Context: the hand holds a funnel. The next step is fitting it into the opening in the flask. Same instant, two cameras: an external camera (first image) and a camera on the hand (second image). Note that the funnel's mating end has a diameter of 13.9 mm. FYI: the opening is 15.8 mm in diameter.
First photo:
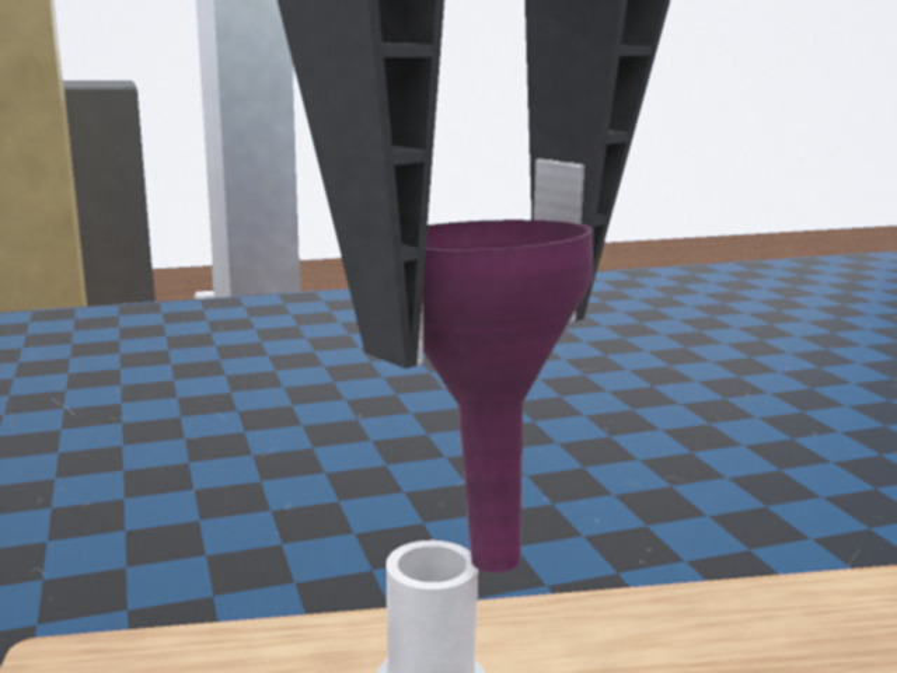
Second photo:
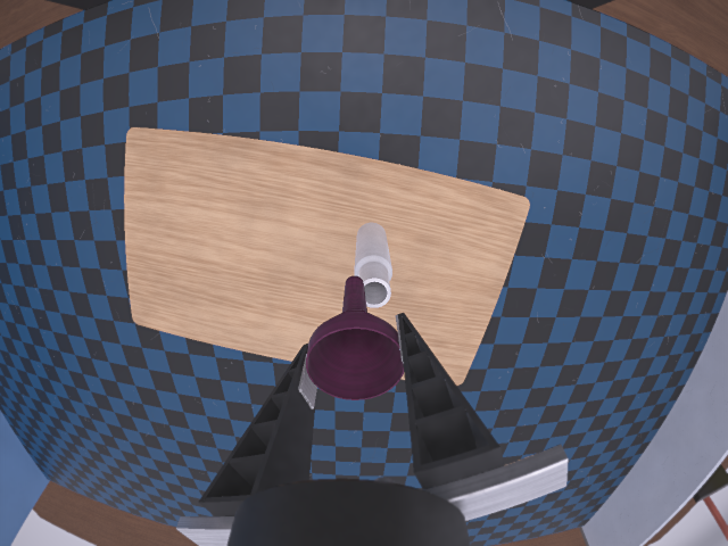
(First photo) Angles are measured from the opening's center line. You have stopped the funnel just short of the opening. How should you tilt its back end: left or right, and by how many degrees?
Right, 4°

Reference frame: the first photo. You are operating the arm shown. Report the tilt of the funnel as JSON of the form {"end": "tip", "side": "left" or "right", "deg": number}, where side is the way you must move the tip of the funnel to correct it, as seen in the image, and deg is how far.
{"end": "tip", "side": "left", "deg": 4}

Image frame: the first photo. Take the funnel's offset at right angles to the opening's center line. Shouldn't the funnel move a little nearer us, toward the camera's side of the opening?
No

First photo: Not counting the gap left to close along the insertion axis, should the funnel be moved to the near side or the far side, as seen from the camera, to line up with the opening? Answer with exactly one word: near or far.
far

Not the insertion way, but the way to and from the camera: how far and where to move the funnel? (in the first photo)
2.5 mm farther from the camera

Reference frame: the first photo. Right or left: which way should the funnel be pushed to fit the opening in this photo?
It should be pushed to the left.

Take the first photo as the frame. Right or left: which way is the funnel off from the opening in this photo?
It's off to the right.

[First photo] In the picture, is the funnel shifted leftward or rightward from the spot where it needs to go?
It's shifted rightward.

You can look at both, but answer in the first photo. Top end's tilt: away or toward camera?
away

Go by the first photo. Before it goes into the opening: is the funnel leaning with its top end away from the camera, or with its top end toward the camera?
away
